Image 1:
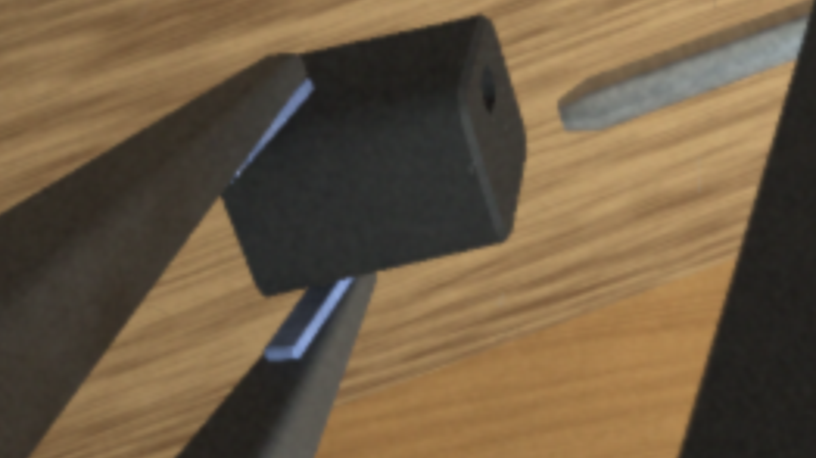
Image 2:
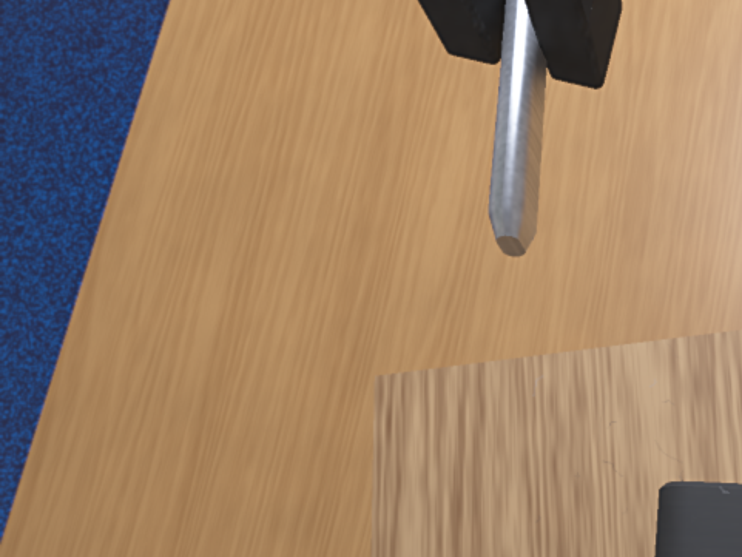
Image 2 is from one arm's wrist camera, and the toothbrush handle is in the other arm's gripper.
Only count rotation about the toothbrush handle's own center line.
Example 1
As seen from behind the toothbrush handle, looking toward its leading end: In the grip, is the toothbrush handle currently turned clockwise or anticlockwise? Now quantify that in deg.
12° clockwise

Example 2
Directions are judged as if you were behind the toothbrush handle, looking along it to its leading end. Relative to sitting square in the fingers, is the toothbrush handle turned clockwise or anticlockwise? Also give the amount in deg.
12° clockwise
